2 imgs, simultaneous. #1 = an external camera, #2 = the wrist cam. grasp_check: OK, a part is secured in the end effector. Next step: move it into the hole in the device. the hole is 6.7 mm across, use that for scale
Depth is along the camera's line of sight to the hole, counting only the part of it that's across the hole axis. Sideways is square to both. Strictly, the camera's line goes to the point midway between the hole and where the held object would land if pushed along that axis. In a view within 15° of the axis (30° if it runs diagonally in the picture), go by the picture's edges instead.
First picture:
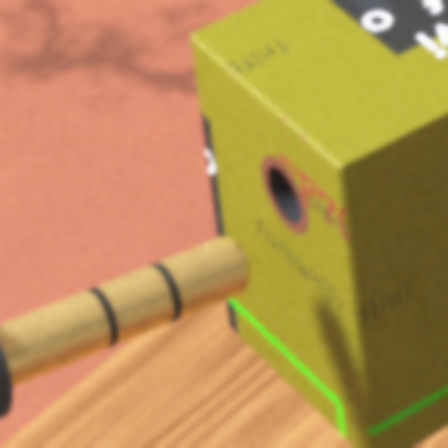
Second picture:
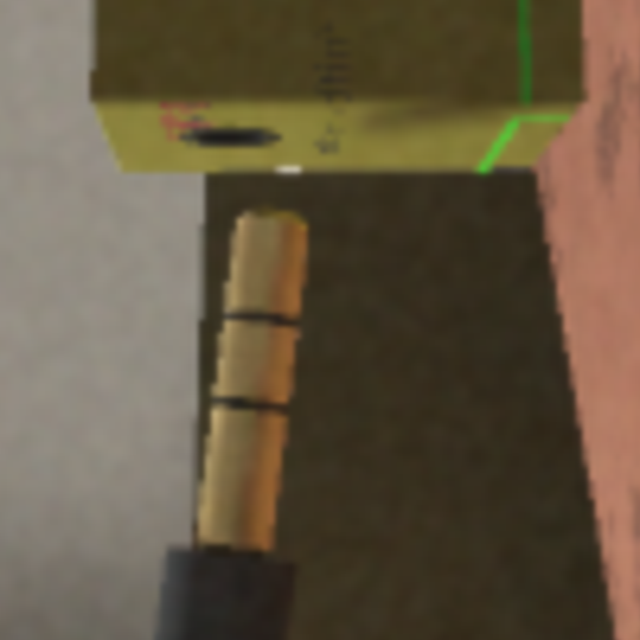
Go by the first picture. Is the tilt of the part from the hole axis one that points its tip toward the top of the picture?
no
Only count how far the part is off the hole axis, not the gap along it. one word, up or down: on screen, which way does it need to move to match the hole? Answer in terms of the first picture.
up
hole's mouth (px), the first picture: (284, 194)
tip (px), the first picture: (239, 262)
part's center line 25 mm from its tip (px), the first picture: (29, 346)
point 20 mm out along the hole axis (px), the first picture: (122, 277)
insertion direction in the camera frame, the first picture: [0.78, -0.32, 0.53]
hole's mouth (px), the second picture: (230, 137)
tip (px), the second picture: (274, 214)
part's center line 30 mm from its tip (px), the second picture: (231, 555)
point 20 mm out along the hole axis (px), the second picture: (229, 360)
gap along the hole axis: 7.3 mm
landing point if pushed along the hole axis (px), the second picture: (273, 132)
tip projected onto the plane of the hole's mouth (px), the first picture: (297, 232)
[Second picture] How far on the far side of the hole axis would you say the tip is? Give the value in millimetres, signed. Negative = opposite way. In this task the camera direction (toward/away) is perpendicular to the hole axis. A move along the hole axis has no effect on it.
-1.9
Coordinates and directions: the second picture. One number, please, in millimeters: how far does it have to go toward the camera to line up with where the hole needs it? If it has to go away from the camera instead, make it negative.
-1.9 mm
